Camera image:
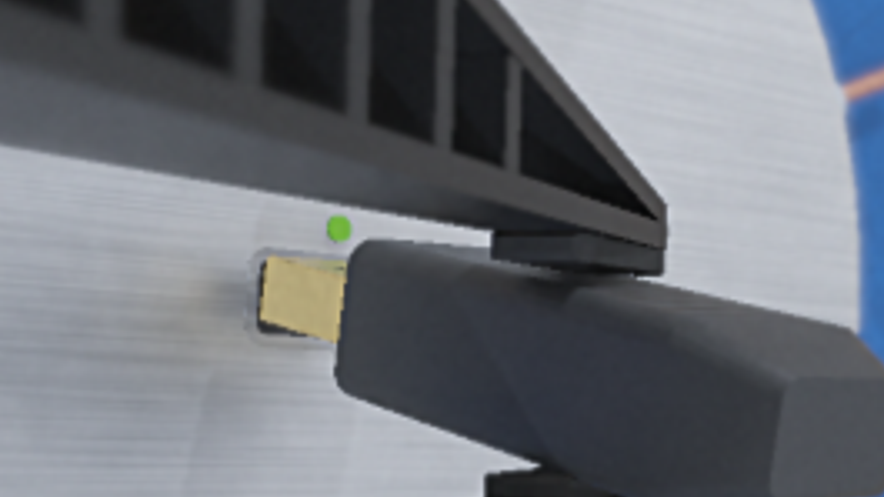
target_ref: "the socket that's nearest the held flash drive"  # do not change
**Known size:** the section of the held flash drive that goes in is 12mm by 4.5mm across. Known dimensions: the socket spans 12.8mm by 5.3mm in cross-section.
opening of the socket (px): (334, 302)
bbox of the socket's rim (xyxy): [255, 259, 407, 343]
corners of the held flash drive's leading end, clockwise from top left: (265, 254), (409, 265), (401, 326), (258, 319)
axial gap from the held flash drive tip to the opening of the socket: 3 mm
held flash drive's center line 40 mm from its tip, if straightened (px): (742, 290)
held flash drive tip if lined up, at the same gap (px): (360, 302)
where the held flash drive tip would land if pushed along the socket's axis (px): (309, 291)
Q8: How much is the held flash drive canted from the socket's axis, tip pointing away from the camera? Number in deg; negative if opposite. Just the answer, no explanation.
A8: 1
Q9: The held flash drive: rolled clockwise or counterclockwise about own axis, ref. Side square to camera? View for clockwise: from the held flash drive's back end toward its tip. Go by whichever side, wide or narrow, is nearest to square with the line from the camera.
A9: counterclockwise
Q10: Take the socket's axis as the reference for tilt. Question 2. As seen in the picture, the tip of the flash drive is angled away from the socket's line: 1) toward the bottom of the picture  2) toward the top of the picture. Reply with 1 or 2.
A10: 2
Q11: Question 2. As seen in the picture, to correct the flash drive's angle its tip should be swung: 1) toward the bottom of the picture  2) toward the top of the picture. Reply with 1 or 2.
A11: 1
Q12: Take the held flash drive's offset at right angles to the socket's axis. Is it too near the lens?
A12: Yes
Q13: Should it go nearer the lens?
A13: No
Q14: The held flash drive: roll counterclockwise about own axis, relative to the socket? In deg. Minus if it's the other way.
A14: 1
